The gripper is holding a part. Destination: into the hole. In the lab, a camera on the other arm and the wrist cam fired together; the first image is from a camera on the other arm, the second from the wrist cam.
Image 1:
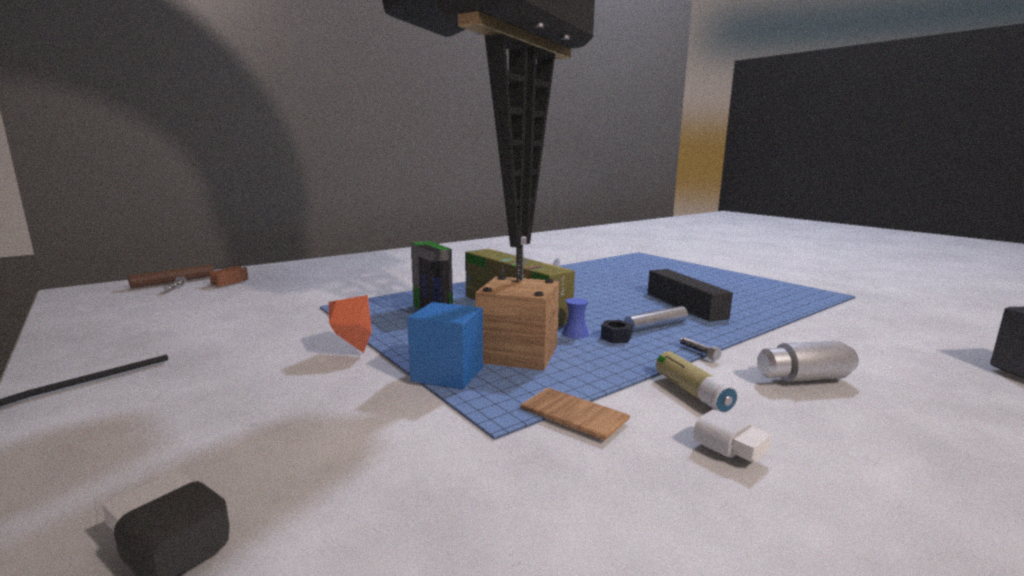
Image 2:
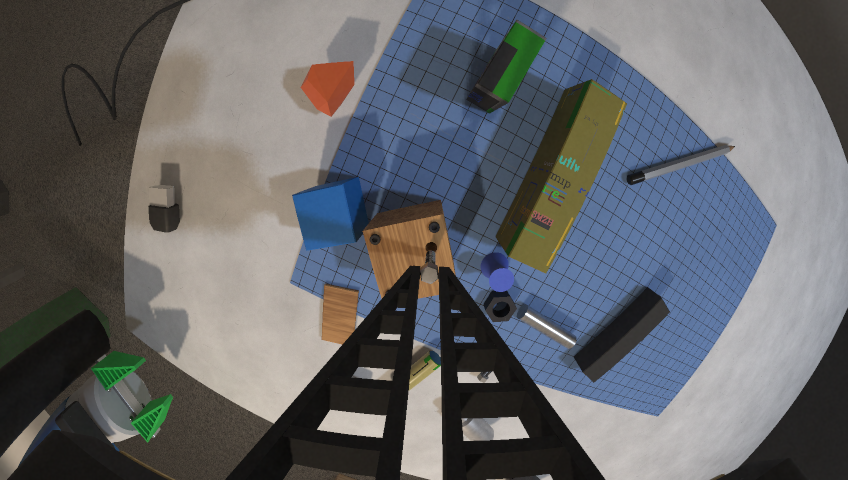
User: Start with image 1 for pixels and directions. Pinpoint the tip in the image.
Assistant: (519, 280)
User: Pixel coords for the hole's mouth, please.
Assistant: (515, 281)
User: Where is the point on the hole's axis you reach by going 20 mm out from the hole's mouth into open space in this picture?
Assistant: (515, 250)
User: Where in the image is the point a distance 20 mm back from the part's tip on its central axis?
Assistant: (519, 249)
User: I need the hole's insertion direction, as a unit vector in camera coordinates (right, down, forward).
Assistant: [-0.01, 0.97, 0.26]
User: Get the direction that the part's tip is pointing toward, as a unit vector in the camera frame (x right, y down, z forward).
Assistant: [0.01, 0.96, 0.27]
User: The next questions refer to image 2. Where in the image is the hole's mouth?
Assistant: (431, 247)
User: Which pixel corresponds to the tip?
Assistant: (430, 254)
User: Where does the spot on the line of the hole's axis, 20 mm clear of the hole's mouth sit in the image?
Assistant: (430, 261)
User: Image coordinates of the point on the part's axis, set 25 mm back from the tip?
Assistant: (429, 272)
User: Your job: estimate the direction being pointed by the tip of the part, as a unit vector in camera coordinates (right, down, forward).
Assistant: [0.04, -0.27, 0.96]
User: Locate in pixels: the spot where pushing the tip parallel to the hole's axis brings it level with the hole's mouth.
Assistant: (430, 253)
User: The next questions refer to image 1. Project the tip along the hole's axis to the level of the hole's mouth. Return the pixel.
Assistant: (519, 282)
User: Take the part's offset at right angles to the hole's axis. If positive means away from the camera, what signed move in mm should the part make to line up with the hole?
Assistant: +1.7 mm
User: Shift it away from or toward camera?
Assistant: Away
